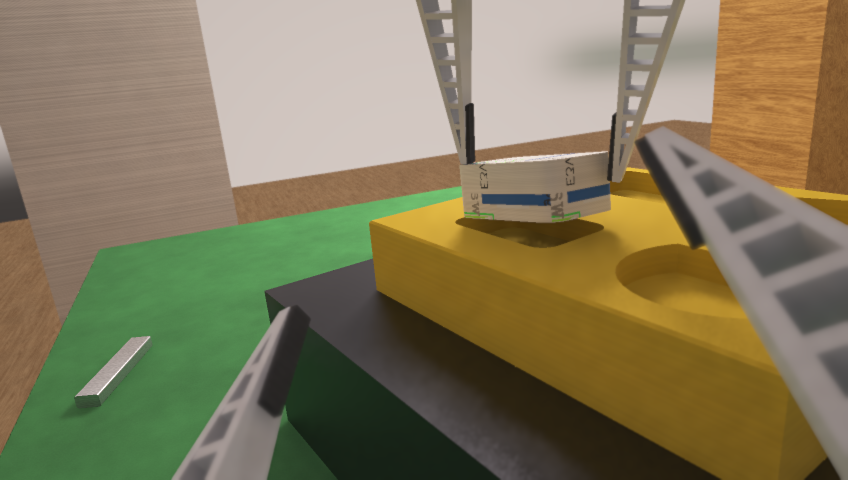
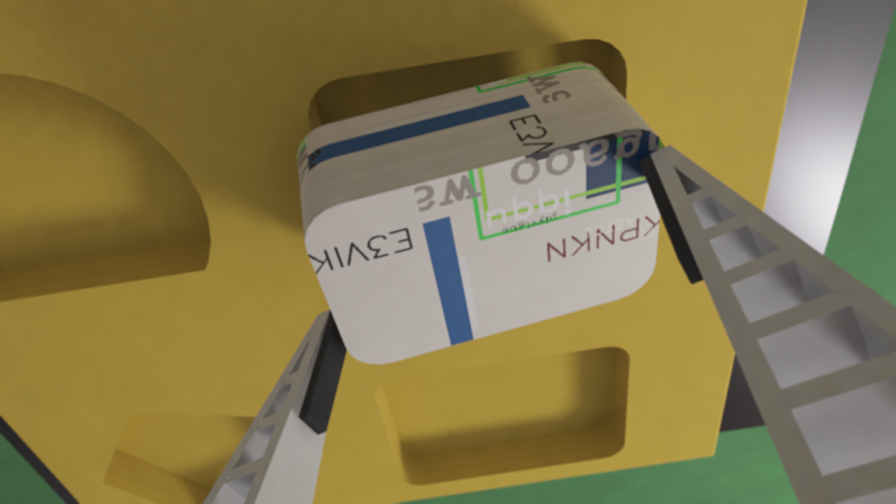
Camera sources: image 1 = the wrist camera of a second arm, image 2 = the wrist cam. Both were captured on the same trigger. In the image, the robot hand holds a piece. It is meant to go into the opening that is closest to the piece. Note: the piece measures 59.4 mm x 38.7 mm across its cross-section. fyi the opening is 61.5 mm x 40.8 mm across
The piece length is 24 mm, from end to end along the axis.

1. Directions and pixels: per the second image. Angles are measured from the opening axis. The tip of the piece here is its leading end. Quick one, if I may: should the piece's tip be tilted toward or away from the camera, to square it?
Away

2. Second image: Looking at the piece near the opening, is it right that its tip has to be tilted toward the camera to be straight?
No

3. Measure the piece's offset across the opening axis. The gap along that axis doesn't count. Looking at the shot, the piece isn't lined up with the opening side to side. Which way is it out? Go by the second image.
Left

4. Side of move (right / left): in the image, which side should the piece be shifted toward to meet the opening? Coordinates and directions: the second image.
Right

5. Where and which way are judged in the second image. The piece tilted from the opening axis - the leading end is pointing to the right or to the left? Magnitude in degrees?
Left, 8°

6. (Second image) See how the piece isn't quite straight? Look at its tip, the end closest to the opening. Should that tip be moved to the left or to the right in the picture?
Right

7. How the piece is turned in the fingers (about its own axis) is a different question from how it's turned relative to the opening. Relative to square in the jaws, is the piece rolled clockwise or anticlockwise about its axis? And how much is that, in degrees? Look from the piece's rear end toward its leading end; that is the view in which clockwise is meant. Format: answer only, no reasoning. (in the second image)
Clockwise, 24°

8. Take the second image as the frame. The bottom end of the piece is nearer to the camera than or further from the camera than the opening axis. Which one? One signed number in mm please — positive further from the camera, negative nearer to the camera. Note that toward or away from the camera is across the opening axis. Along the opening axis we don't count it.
2

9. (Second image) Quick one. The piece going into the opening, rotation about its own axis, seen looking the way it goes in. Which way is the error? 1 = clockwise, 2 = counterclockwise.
2

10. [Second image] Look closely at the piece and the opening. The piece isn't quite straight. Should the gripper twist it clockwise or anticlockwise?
clockwise

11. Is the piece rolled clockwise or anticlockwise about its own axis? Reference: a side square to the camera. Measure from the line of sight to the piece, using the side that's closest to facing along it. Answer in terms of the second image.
Clockwise

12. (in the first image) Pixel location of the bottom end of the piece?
(534,213)

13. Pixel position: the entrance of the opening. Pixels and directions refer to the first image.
(525,224)

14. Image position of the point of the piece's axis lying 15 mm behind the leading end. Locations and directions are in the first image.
(531,179)

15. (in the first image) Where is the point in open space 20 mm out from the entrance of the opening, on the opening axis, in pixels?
(524,180)

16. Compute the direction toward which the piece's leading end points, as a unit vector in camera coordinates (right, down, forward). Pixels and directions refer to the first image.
[0.10, 0.98, 0.16]

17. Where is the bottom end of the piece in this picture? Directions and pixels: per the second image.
(463,179)

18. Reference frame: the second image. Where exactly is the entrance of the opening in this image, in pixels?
(474,154)

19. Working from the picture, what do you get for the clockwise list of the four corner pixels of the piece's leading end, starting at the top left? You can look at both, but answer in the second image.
(286,134), (606,53), (604,215), (343,285)

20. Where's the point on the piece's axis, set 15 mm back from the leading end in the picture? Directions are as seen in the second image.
(483,225)

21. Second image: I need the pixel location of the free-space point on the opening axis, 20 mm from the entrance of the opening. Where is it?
(486,210)

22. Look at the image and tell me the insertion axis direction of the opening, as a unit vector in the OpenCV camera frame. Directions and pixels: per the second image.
[-0.08, -0.61, 0.79]

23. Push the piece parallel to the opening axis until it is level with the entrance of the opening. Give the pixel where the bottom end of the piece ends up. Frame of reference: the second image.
(461,166)

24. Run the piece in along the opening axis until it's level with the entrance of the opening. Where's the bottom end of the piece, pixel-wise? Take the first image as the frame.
(534,224)

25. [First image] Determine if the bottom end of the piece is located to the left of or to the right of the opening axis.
Right

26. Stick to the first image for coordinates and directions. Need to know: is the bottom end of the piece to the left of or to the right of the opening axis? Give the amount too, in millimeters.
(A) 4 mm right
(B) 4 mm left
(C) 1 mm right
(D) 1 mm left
A
